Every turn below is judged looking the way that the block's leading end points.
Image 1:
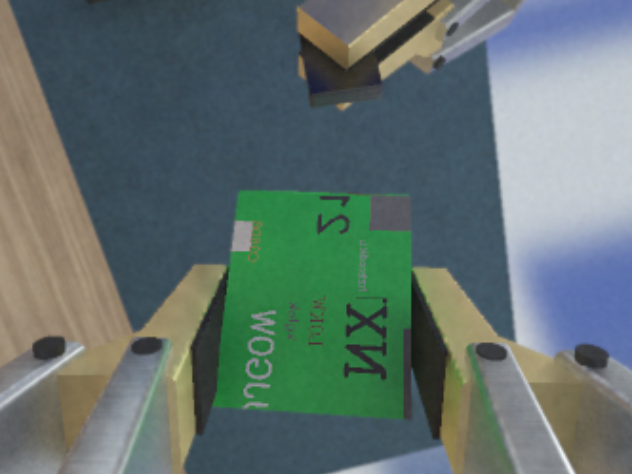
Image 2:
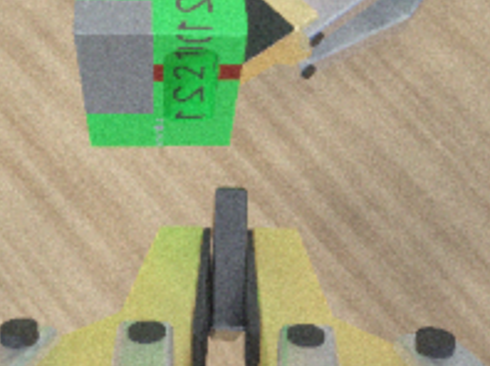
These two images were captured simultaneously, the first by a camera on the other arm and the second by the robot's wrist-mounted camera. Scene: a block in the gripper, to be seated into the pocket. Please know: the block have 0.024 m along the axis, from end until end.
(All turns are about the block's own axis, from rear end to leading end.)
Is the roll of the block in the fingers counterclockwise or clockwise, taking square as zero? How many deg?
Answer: Clockwise, 3°
